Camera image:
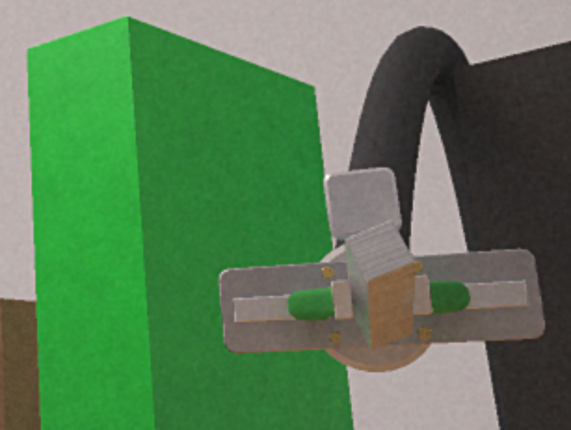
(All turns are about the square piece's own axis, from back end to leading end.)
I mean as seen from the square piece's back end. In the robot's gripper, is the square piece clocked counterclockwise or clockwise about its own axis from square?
clockwise
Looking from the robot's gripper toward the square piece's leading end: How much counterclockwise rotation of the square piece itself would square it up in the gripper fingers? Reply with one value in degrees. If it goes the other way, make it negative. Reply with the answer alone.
+20
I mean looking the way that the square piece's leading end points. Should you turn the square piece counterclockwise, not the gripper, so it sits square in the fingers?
yes
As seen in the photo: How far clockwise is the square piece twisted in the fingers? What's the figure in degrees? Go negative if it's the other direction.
-20
